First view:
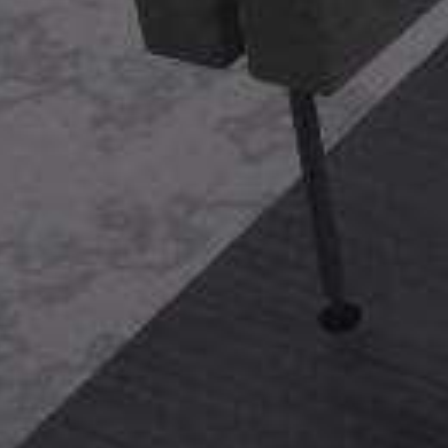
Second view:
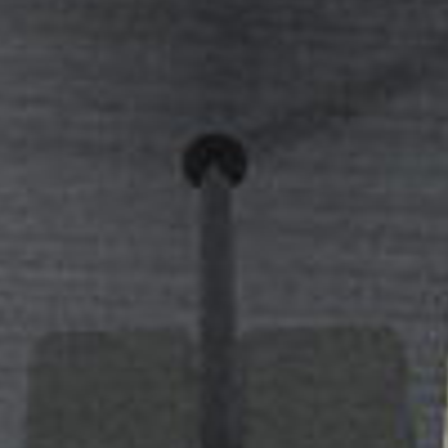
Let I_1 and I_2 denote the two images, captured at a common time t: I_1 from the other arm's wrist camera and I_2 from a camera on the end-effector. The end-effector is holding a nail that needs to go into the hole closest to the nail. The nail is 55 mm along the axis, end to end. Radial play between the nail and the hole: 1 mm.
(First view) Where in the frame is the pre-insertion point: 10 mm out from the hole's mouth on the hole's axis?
(320, 238)

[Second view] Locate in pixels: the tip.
(215, 165)

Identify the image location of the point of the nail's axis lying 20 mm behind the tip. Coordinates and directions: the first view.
(308, 138)

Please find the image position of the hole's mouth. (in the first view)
(340, 317)

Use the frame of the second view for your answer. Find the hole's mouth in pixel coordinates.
(215, 163)

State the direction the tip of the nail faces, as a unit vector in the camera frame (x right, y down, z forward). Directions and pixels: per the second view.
[-0.04, -0.32, 0.95]

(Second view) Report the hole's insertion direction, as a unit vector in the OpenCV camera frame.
[-0.02, -0.22, 0.98]

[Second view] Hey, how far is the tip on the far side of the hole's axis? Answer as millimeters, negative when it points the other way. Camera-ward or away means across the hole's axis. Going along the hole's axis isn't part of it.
0

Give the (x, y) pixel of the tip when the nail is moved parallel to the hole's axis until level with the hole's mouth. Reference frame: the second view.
(215, 163)

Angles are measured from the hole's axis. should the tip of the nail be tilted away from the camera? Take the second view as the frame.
yes

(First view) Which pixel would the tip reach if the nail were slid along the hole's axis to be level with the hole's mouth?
(340, 317)

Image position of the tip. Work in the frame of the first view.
(339, 316)

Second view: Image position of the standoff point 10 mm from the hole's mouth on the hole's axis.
(212, 231)

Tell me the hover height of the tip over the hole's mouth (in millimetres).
0 mm
